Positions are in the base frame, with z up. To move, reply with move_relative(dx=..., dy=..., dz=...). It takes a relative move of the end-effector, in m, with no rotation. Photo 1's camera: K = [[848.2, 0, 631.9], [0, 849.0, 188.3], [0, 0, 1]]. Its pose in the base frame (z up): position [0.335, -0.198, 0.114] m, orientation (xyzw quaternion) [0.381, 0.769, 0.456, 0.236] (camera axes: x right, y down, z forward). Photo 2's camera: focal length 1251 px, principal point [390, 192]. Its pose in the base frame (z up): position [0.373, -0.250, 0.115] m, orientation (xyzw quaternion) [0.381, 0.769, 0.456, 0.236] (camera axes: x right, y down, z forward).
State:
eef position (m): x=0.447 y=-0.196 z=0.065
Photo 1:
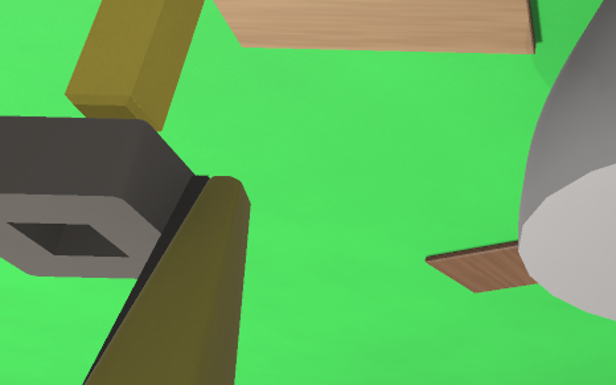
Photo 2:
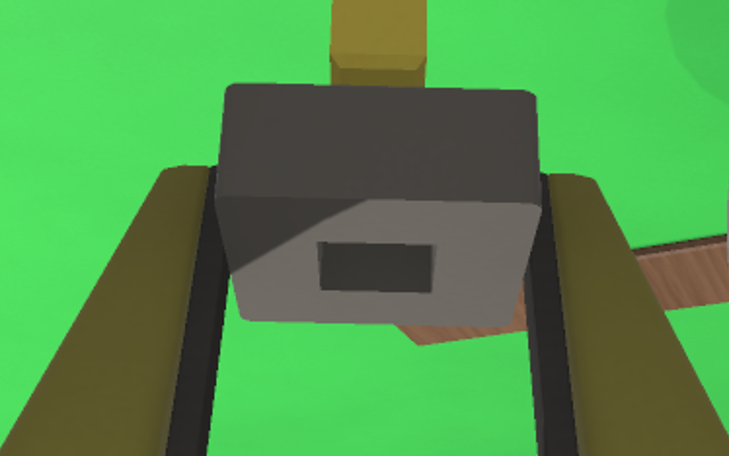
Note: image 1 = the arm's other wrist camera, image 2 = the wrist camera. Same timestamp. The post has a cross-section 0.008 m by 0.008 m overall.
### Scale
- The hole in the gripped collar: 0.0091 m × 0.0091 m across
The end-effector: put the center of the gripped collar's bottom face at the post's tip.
move_relative(dx=0.000, dy=0.000, dz=-0.007)
